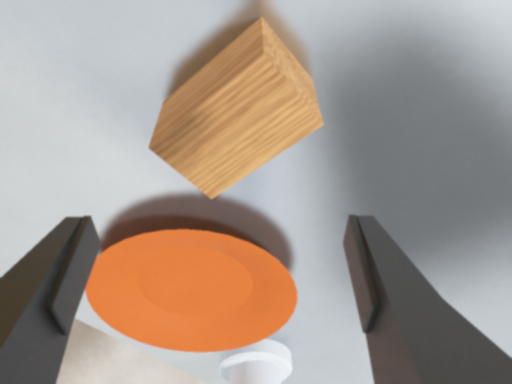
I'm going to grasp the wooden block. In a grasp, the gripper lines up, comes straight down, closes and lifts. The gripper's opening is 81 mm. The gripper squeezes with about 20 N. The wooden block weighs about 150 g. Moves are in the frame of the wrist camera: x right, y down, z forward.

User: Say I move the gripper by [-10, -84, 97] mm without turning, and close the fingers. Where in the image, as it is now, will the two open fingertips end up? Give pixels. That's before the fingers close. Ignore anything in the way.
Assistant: [145, 64] and [289, 64]

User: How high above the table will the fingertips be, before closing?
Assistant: 27 mm

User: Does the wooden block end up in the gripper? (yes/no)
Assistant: no

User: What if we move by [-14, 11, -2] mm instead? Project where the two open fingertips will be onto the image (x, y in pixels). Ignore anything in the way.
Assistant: [51, 263] and [304, 262]

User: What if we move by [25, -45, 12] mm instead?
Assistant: [179, 98] and [407, 98]
